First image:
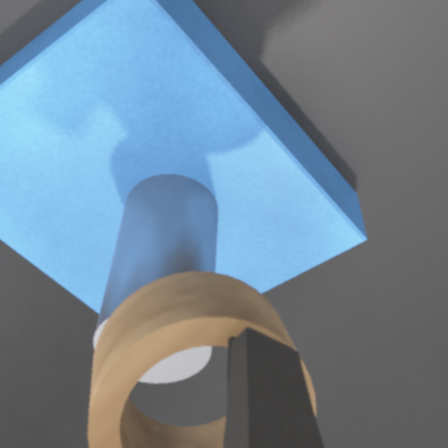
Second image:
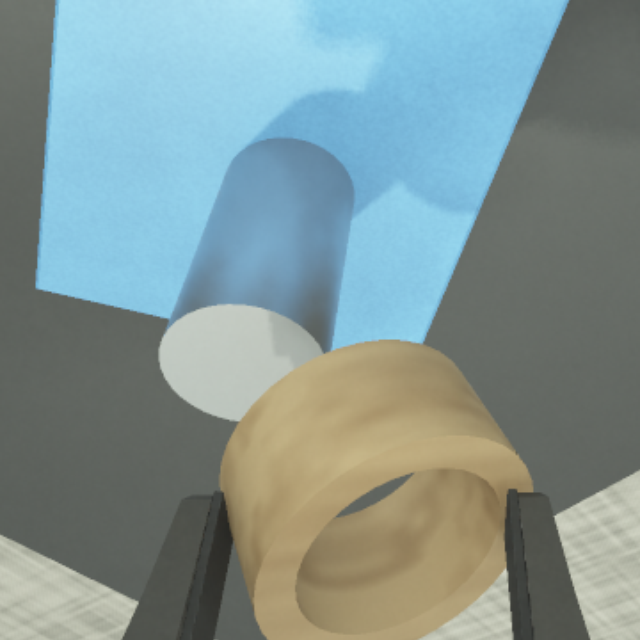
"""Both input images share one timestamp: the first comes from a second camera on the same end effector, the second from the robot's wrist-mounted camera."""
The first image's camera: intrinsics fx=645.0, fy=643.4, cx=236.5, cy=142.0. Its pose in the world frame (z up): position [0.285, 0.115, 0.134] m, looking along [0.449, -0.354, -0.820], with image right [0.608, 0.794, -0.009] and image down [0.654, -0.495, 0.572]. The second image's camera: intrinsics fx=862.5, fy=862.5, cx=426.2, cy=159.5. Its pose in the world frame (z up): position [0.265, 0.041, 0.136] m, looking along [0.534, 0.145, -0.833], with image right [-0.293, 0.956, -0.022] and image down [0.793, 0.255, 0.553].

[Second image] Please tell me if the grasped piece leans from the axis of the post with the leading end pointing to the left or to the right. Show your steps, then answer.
Leading end at (351, 446)
10 mm back along its center line: (382, 511)
If it were straight, that would be at (342, 522)
The difference has a component of 36.4 px to the right
At about 9.15 px/mm, that's 36.4 / 9.15 = 4.0 mm
Its tail end leans asin(4.0 / 10) = 24° that way, so its leading end points to the left
So: Left
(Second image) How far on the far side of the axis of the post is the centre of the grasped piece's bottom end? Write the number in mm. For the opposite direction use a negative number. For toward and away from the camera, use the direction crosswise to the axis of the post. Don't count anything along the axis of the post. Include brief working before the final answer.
The second image: leading end at (351, 446), post at (243, 366)
The first image: leading end at (192, 362), post at (152, 347)
Let g be the gap along the axis, d the offset away from the second image's camera, and s the offset to the right in the second image
s ≈ 14.9 mm
In the second image it looks 6.2 mm out along the axis: 0.75 g + 0.66 d - 0.06 s = 6.2
In the first image it looks 6.7 mm across the axis (right is positive): 0.79 d + 0.62 s = 6.7
Solving: g = 12.3 mm, d = -3.2 mm
So: -3.2
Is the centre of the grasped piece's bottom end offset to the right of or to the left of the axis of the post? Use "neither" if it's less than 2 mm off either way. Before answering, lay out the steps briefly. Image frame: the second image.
Leading end at (351, 446), post at (243, 366)
Gap along the axis ≈ 12.3 mm
Pushed straight on, it lands at (360, 368)
Its miss has a component of 115.1 px to the right
Scale that way ≈ 7.7 px/mm
Offset = 115.1 / 7.7 = 14.9 mm
So: Right
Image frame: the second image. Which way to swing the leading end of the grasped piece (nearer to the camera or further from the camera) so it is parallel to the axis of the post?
Nearer
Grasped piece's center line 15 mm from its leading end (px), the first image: (204, 419)
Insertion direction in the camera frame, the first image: [0.01, -0.57, 0.82]
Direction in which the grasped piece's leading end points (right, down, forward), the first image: [-0.17, -0.20, 0.97]
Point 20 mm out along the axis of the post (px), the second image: (207, 501)
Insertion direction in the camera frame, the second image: [0.02, -0.55, 0.83]
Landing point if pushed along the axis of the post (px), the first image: (197, 302)
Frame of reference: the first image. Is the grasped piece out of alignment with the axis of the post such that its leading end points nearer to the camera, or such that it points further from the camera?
Further
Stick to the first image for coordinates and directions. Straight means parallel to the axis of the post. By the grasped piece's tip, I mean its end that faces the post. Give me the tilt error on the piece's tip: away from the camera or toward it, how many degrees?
Away from the camera, 25°
